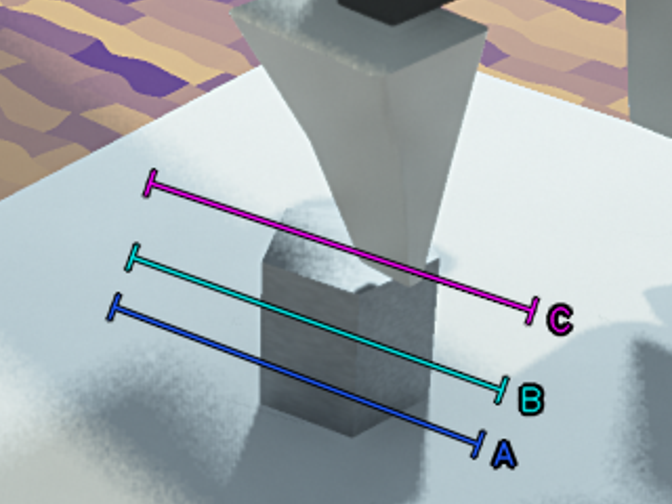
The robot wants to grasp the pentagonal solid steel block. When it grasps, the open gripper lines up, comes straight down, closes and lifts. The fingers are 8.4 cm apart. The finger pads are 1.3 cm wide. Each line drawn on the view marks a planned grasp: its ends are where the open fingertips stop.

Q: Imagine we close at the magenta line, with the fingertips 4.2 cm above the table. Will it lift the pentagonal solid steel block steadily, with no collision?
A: No
